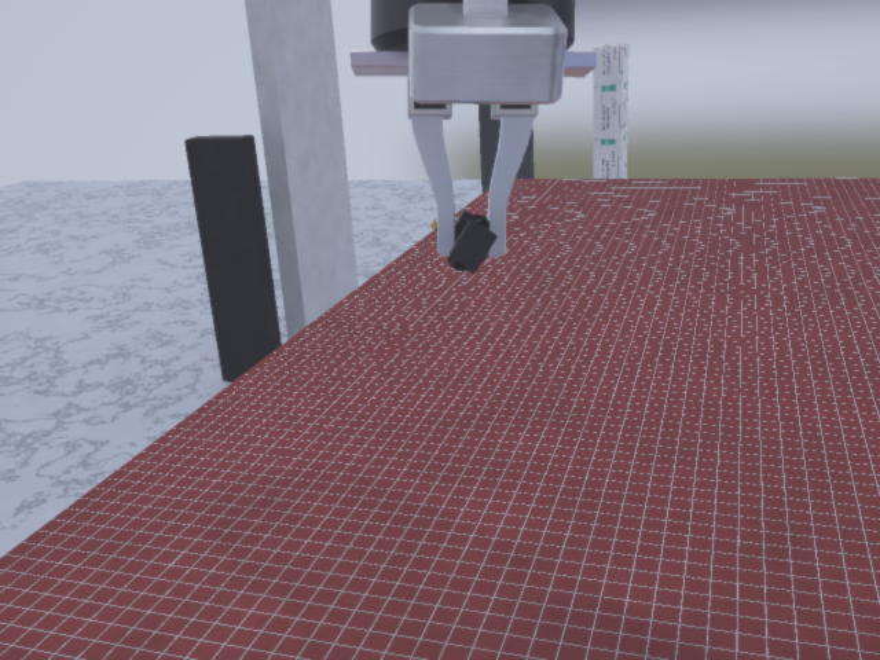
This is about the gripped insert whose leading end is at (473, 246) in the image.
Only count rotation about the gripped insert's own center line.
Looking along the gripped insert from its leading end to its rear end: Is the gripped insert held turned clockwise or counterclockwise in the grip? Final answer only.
Clockwise
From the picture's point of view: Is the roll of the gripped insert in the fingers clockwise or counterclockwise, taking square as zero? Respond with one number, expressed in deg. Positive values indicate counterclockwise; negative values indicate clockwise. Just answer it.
-32
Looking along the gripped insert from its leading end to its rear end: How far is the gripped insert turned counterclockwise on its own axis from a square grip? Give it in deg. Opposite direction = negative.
-32
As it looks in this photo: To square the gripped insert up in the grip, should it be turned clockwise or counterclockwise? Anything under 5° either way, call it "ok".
Counterclockwise
